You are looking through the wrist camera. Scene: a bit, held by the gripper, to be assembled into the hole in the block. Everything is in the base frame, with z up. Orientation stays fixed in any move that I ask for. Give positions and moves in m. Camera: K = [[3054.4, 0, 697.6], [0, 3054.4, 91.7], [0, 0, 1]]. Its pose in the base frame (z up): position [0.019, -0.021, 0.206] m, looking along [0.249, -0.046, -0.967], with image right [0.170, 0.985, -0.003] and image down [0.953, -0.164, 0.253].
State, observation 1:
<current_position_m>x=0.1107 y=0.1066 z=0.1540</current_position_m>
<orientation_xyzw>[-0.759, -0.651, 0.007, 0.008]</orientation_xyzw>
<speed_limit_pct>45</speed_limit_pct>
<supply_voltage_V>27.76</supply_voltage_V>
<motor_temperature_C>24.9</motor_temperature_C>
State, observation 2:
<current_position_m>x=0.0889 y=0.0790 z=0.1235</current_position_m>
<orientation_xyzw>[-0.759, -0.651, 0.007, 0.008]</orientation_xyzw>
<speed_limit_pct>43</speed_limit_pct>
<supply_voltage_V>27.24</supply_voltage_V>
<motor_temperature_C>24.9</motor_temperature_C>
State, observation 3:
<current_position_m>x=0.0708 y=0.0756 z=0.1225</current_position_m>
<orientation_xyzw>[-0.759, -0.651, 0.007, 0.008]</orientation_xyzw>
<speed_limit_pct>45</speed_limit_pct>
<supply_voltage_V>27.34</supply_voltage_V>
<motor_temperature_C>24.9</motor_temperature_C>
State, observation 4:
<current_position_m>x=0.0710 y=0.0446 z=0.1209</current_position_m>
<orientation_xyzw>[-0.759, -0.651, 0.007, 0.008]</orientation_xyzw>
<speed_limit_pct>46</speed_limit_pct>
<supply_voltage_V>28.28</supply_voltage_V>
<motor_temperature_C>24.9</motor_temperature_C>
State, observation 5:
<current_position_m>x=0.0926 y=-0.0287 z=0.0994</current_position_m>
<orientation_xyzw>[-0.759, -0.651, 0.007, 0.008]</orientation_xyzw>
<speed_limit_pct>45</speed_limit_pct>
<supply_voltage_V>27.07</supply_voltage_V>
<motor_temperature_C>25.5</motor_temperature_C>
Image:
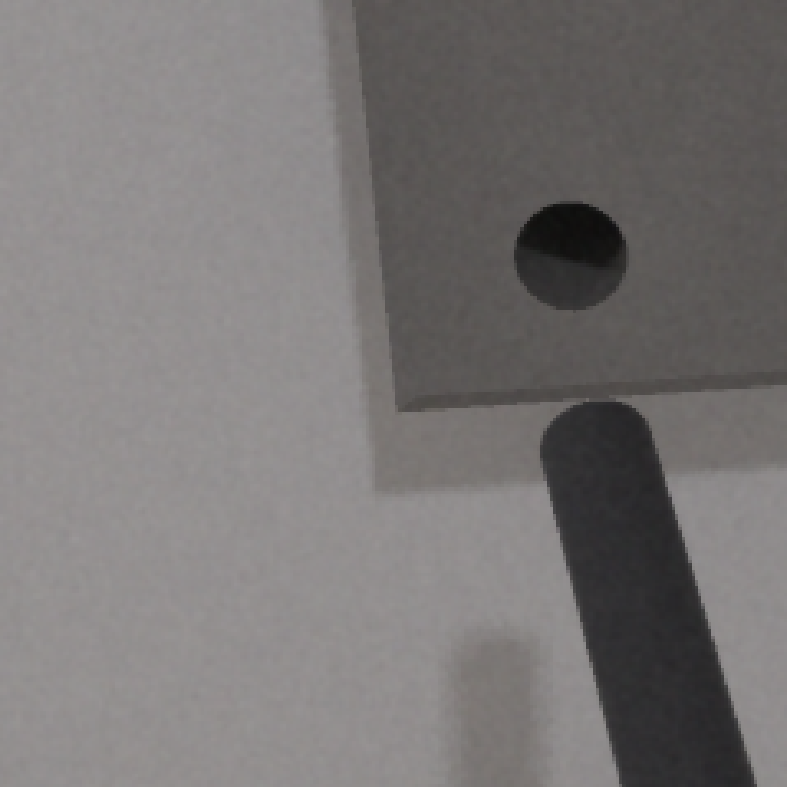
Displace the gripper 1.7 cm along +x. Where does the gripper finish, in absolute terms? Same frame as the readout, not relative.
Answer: x=0.1096 y=-0.0287 z=0.0994

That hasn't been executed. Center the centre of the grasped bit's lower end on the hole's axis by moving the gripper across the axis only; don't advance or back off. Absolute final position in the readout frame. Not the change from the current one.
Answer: x=0.0912 y=-0.0310 z=0.0994
